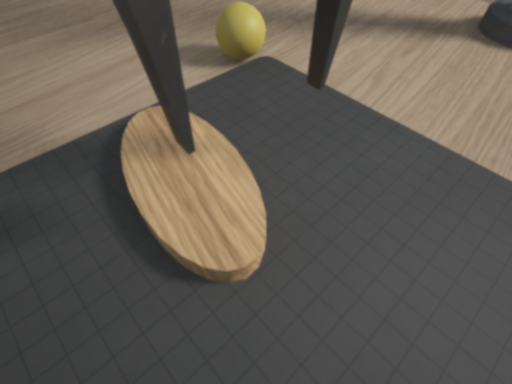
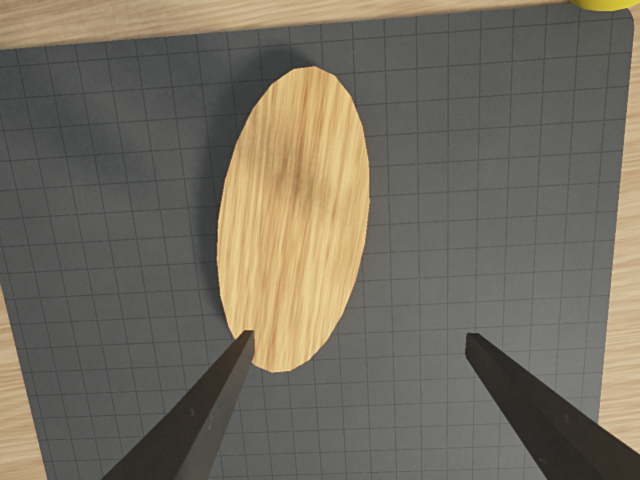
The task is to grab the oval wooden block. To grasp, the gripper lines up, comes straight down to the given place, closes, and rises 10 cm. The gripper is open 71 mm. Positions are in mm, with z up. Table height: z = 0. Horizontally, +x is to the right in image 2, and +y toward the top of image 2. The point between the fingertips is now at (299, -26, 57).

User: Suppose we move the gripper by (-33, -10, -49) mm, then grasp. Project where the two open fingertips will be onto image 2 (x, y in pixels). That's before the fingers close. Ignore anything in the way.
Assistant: (207, 311) and (355, 312)

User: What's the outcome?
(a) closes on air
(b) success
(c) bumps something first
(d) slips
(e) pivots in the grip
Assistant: b
